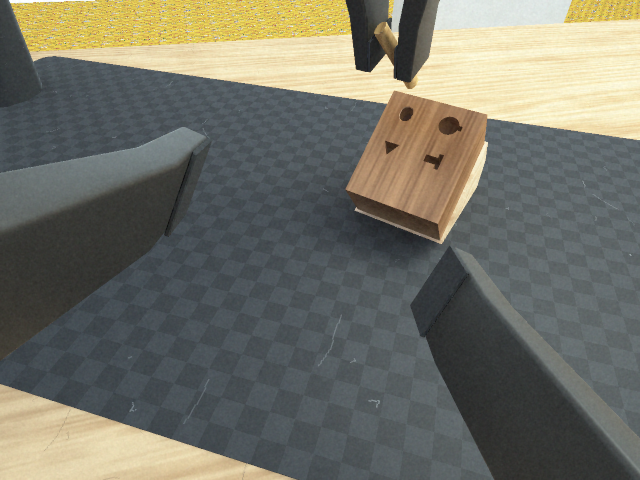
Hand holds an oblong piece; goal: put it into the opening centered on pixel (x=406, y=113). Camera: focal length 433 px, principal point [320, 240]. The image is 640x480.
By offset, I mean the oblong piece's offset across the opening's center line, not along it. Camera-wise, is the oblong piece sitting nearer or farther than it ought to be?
farther
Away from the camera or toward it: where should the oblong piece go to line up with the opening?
Toward it
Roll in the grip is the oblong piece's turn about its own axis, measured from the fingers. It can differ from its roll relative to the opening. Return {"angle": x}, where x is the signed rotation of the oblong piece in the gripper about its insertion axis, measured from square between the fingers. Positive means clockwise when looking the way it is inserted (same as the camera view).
{"angle": -10}
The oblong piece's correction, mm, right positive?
-6.3 mm
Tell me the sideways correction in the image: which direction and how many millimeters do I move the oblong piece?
Left, 6.3 mm
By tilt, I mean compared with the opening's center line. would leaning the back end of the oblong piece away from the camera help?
no
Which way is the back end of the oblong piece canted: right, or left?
It's canted left.
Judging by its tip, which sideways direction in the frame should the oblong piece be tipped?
Left
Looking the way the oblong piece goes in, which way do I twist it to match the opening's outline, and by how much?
Clockwise, 11°
